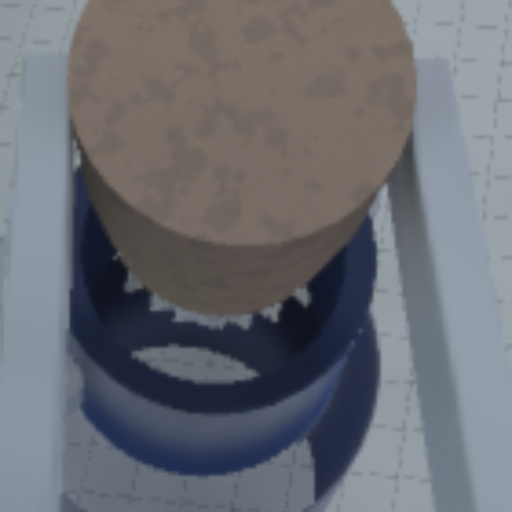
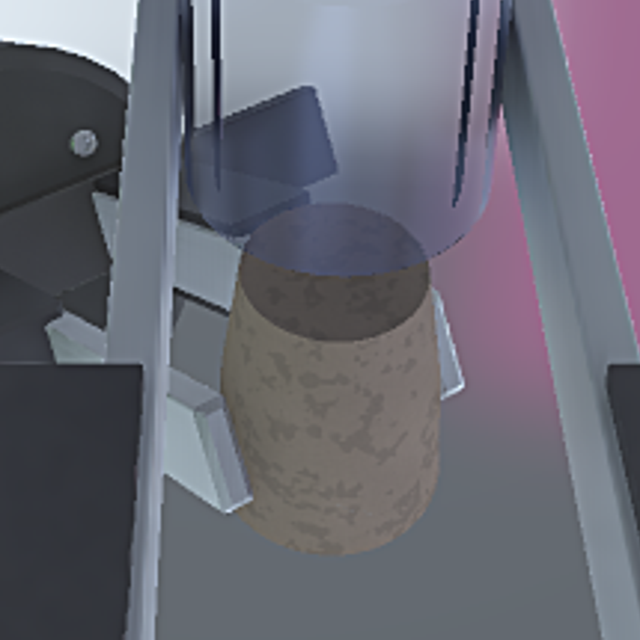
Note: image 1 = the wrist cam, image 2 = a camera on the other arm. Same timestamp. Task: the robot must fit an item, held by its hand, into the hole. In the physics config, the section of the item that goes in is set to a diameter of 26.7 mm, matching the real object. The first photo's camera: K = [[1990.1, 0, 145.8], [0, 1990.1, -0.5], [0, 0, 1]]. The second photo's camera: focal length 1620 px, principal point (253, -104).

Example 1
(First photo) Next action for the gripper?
It's lined up and straight, so push it straight in.
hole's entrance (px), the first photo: (213, 250)
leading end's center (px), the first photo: (221, 203)
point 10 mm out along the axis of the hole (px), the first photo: (218, 221)
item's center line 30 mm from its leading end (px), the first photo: (239, 91)
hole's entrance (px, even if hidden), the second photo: (338, 167)
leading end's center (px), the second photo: (334, 269)
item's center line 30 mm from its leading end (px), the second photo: (327, 439)
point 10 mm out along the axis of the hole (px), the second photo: (335, 232)
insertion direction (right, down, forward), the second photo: [0.00, -0.84, -0.54]
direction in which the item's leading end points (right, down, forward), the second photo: [0.00, -0.84, -0.54]
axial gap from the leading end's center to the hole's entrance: 15.8 mm
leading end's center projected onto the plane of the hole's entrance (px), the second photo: (338, 167)
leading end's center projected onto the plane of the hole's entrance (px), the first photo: (213, 250)
